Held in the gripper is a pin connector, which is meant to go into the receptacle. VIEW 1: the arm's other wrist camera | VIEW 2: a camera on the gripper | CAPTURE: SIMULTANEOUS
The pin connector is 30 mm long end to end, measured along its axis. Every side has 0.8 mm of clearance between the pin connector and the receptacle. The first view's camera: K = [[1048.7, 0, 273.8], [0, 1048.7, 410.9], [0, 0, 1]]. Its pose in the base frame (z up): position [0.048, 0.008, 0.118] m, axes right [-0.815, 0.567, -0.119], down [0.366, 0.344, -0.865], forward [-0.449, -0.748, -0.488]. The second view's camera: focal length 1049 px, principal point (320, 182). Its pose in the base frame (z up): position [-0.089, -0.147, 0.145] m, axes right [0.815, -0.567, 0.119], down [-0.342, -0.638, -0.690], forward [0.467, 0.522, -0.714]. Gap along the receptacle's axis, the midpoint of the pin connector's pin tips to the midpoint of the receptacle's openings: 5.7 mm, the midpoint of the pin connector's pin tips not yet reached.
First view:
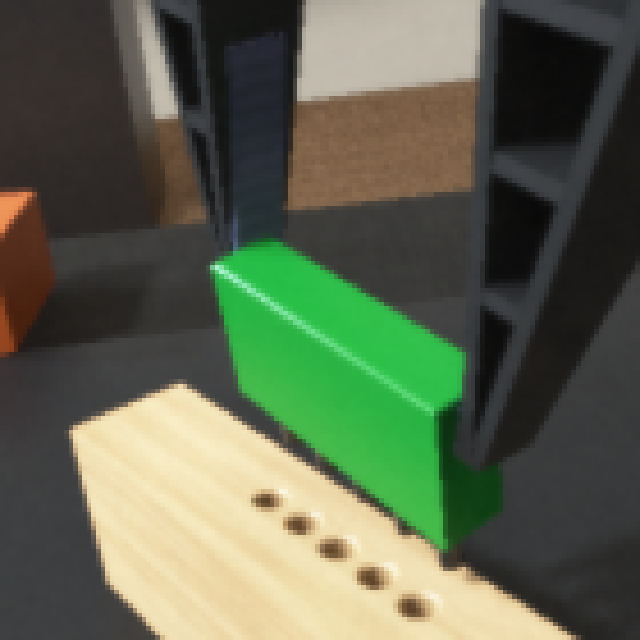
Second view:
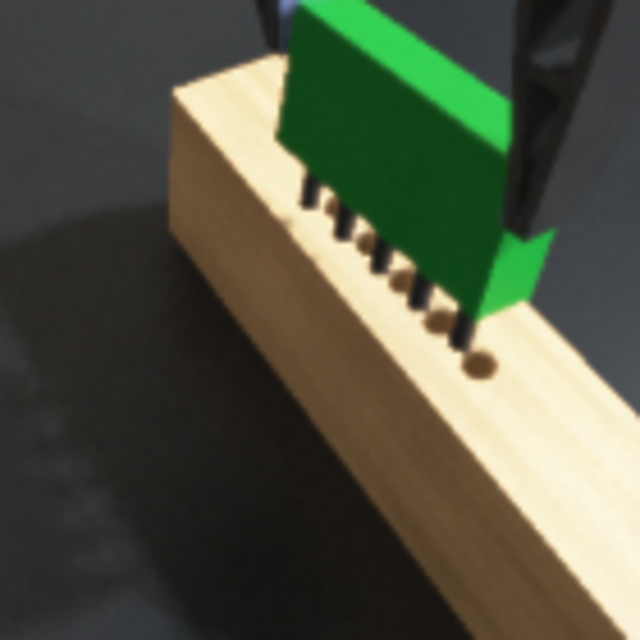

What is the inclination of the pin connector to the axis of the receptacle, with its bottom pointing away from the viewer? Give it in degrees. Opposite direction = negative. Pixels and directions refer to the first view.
12
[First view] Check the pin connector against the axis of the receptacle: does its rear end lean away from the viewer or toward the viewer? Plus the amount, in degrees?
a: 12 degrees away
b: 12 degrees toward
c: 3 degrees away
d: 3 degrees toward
b
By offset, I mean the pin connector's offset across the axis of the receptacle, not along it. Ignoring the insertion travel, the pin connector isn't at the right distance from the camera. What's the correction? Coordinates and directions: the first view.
Bring it closer to the camera.
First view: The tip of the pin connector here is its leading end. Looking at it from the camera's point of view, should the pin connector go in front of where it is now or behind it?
front
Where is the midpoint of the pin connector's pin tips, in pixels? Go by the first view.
(366, 495)
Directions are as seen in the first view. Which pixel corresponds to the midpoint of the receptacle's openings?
(338, 547)
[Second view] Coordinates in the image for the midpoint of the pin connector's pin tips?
(378, 269)
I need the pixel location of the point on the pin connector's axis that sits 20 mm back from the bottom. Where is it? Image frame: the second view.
(409, 143)
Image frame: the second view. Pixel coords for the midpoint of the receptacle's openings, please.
(403, 279)
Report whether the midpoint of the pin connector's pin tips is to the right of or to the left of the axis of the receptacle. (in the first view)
Right
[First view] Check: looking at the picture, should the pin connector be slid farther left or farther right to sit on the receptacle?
Farther left
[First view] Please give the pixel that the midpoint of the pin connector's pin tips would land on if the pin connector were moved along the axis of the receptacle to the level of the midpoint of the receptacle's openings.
(370, 529)
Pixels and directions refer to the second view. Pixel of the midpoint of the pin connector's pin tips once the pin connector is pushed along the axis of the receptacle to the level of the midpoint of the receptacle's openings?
(372, 295)
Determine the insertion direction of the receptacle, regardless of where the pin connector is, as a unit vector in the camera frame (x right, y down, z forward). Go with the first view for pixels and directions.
[0.12, 0.86, 0.49]
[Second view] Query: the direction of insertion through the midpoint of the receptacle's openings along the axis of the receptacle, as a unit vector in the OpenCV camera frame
[-0.12, 0.69, 0.71]
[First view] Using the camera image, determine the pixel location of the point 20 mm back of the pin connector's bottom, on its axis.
(350, 381)
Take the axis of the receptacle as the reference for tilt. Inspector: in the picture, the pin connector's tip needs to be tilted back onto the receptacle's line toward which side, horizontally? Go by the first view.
Left
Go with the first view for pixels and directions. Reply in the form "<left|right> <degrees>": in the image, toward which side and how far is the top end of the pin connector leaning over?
left 2
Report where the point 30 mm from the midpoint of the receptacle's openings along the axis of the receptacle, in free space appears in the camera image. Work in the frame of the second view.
(447, 122)
